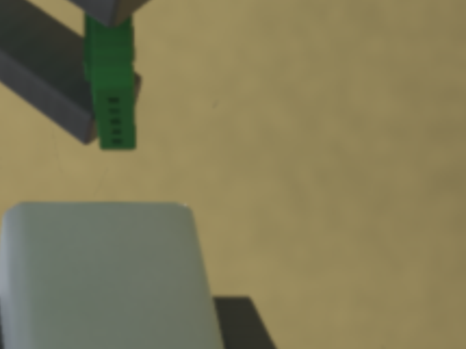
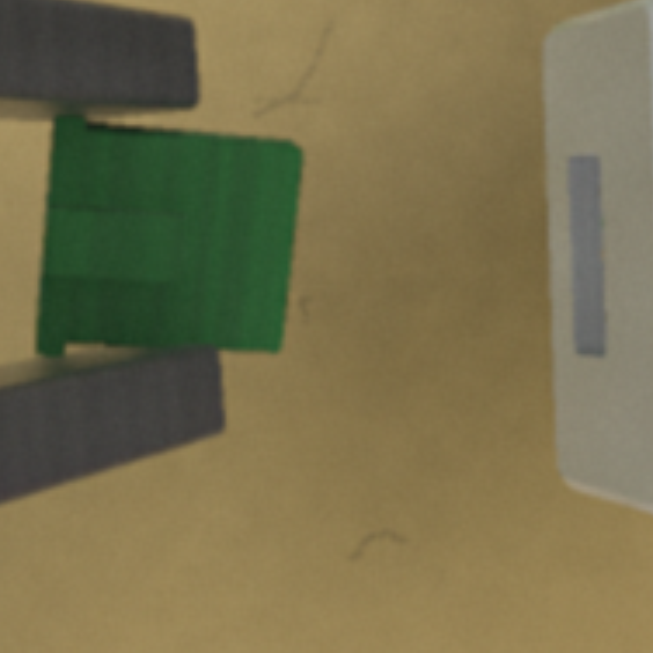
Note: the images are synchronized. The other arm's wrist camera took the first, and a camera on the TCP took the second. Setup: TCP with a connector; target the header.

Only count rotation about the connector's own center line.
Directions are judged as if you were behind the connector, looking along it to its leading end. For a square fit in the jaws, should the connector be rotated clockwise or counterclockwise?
Counterclockwise

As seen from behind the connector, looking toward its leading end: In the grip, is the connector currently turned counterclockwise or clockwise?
Clockwise

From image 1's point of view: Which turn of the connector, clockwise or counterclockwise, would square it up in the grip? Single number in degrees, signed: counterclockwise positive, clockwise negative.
-12
